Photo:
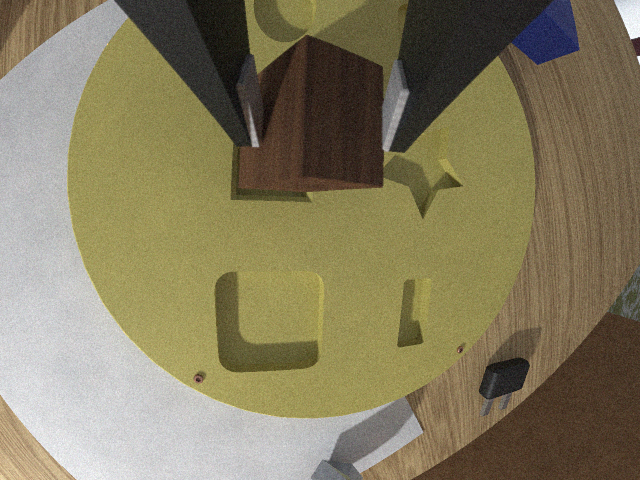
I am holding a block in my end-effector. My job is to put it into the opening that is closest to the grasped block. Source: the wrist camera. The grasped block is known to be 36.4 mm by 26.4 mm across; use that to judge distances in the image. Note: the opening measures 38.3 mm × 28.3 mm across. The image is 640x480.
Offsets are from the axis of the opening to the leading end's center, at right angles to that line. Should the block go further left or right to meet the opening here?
right
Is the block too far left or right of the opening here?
left
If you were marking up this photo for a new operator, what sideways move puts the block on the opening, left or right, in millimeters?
Right, 1.0 mm
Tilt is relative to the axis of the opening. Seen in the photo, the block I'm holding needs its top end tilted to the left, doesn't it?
Yes
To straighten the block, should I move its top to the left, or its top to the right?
Top to the left
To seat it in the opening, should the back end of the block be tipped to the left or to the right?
left
